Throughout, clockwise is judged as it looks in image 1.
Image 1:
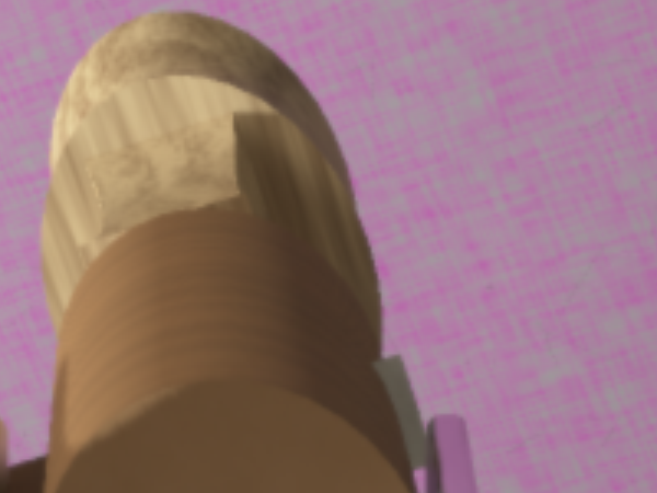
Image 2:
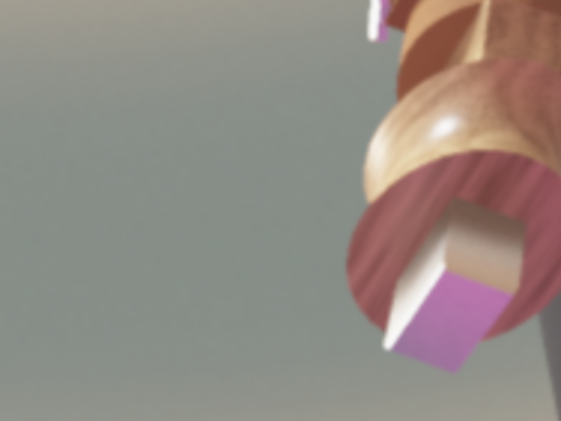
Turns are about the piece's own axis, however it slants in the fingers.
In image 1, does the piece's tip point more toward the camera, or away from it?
away
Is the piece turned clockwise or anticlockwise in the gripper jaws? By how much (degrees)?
anticlockwise, 17°
